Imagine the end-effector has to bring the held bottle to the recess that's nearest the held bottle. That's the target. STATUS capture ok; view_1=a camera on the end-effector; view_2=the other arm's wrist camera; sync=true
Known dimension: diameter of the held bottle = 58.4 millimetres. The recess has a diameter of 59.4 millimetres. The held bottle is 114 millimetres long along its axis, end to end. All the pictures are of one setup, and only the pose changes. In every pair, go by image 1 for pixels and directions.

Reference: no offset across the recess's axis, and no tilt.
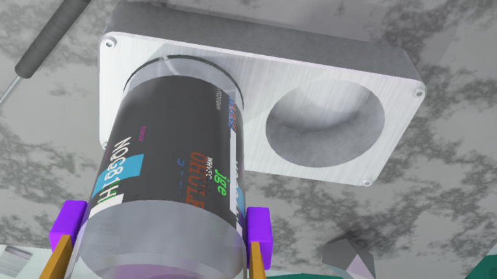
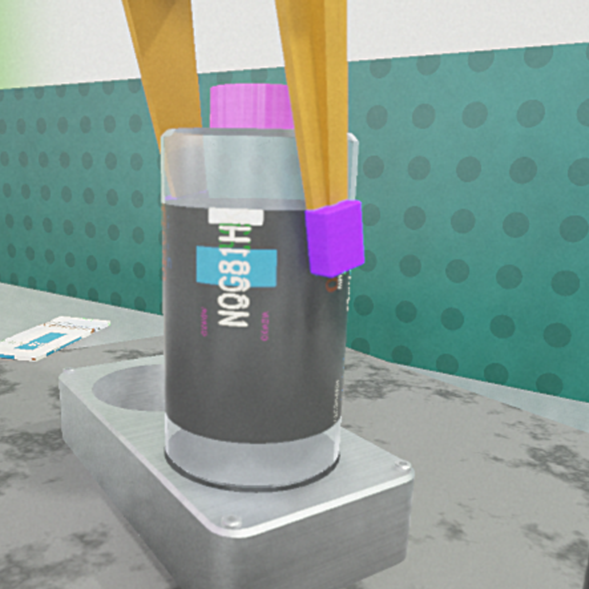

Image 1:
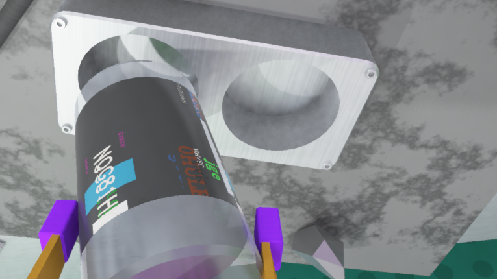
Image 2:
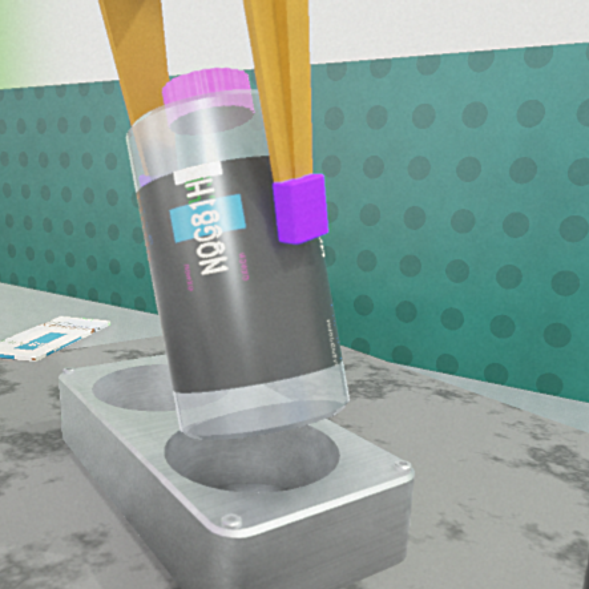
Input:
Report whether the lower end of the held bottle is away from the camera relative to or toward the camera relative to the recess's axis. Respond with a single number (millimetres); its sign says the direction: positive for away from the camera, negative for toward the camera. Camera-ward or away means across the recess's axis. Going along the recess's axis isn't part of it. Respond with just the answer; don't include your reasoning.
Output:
5.8

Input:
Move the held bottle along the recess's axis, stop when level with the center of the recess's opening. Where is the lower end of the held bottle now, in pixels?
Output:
(140, 97)
